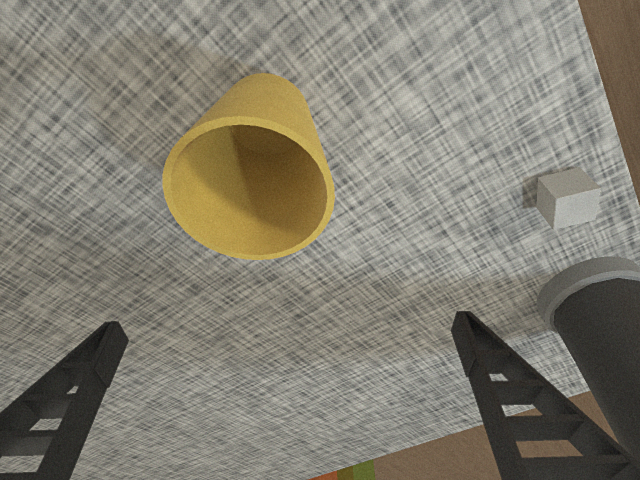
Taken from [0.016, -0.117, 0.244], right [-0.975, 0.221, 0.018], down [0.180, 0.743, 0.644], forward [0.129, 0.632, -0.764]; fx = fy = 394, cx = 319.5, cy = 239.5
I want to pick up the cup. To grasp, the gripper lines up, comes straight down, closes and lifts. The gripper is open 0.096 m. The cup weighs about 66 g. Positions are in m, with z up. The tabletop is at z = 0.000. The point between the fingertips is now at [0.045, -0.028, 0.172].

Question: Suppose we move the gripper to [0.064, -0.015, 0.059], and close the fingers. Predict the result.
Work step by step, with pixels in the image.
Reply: Open fingertips: [179, 178] and [357, 172]
Their height above the table: 0.059 m
Way in: clear.
The fingers overlap it by 0.032 m from their tips.
Width at the pads: 0.075 m
Once gripped, the pads press on it head-on.
Weight: about 66 g
Center of mass: [260, 149], 0.007 m horizontally from the middle of where it's gripped
The pads can hold that.
Answer: It's held firmly, and lifts cleanly.
